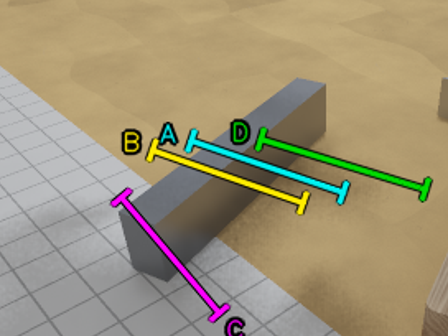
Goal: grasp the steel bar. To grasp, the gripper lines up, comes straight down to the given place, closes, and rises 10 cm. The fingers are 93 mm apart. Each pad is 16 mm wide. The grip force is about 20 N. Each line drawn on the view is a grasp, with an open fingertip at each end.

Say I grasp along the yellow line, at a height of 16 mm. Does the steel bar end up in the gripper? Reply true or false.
true
